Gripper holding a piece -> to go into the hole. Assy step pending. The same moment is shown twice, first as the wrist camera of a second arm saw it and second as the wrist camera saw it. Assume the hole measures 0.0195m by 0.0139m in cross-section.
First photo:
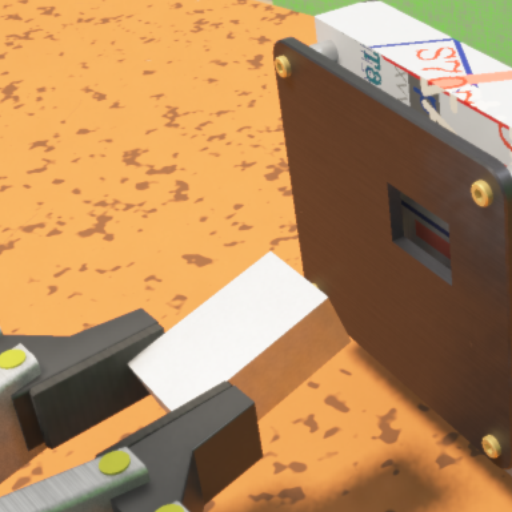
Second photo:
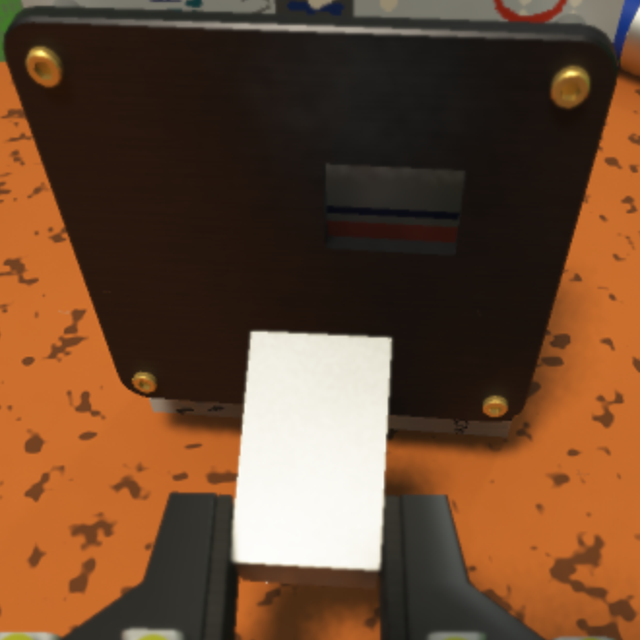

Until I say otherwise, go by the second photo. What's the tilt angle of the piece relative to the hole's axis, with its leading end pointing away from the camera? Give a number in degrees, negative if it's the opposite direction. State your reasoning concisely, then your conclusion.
If it were straight, the piece would be seen about 47° from end-on
It's seen about 64° from end-on
Its back end leans 64 - 47 = 17° away from the camera, so its leading end points toward the camera
So: -17
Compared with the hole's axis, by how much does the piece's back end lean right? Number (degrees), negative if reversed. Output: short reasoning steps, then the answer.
Leading end at (322,357)
30 mm back along its center line: (307,562)
If it were straight, that would be at (294,536)
The difference has a component of 14.8 px right
At about 7.72 px/mm, that's 14.8 / 7.72 = 1.9 mm
Its back end leans asin(1.9 / 30) = 4° that way, so its leading end points left
So: 4
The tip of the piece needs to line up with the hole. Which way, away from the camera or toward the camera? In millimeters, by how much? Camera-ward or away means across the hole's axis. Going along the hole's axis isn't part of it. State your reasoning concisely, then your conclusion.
The second photo: leading end at (322,357), hole at (391,211)
The first photo: leading end at (310,296), hole at (419,233)
Let g be the gap along the axis, d the offset away from the second photo's camera, and s the offset to the right in the second photo
s ≈ -7.1 mm
In the second photo it looks 19.7 mm out along the axis: 0.6 g + 0.8 d + 0.04 s = 19.7
In the first photo it looks 23.1 mm out along the axis: 0.89 g + 0.32 d - 0.33 s = 23.1
Solving: g = 19.6 mm, d = 10.3 mm
So: toward, 10.3 mm
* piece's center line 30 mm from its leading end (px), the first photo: (177,405)
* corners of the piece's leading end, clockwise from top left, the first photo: (270,251), (327,297), (351,341), (295,295)
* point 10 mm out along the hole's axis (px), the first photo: (374,253)
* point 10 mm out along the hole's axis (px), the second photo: (386,259)
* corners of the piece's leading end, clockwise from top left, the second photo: (251,331), (391,338), (386,380), (261,374)
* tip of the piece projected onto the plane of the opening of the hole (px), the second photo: (337,262)
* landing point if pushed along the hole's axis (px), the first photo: (398,255)
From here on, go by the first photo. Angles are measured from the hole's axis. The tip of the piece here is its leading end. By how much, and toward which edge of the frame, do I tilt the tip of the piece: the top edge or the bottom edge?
15° toward the bottom edge
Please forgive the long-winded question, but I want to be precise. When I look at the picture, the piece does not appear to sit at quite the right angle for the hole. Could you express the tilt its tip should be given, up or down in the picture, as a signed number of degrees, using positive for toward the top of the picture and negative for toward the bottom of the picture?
-15°
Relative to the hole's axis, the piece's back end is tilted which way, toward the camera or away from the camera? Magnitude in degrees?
away, 10°
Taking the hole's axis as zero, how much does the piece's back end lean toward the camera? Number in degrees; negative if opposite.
-10
